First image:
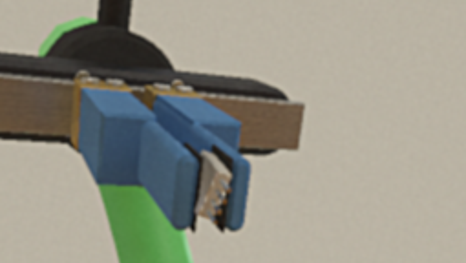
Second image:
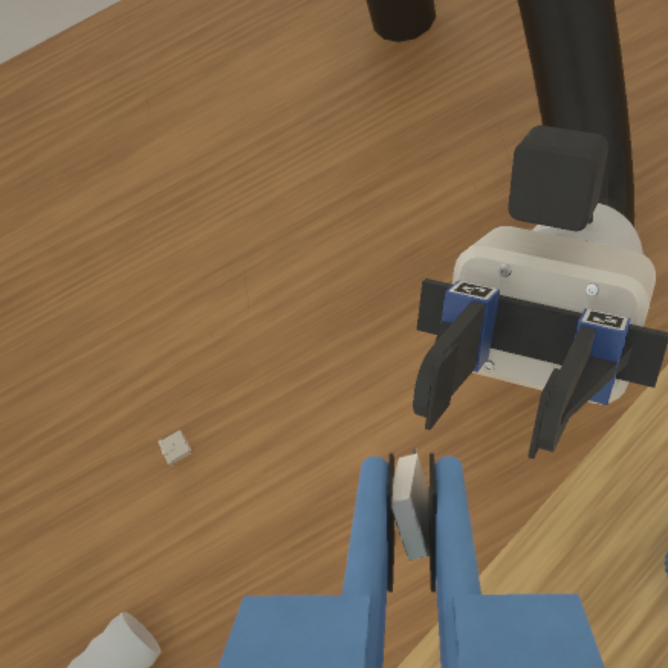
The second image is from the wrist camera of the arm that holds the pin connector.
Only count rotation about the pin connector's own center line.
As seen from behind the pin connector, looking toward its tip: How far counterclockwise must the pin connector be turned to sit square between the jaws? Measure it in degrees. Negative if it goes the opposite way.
-16
